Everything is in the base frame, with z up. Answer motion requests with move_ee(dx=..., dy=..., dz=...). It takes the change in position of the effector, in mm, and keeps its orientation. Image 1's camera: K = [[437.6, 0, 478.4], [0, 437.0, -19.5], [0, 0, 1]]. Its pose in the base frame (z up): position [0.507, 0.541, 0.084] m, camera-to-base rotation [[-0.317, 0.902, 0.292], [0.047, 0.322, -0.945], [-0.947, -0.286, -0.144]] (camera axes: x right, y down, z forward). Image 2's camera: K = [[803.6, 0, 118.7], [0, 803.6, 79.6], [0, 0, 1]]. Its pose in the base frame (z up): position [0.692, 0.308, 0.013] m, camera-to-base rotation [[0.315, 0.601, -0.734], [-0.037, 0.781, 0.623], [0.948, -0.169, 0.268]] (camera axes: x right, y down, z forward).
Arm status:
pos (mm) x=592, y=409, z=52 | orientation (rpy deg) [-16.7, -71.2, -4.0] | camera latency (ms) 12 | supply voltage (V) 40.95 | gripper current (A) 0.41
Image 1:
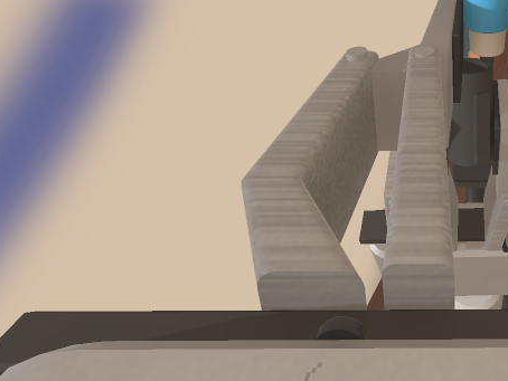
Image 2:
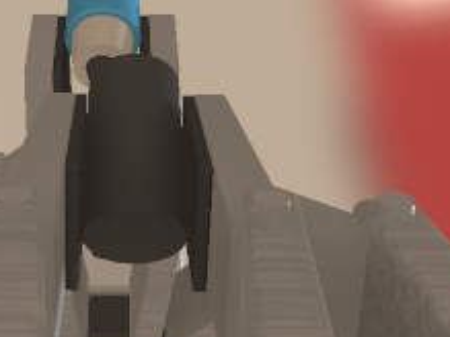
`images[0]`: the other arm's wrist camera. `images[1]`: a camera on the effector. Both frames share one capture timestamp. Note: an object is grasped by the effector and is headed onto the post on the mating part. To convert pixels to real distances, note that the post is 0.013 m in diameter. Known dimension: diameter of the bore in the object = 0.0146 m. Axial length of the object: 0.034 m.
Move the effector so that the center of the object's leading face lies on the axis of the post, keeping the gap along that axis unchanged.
move_ee(dx=-2, dy=3, dz=-6)
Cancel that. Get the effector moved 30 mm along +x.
move_ee(dx=30, dy=0, dz=0)
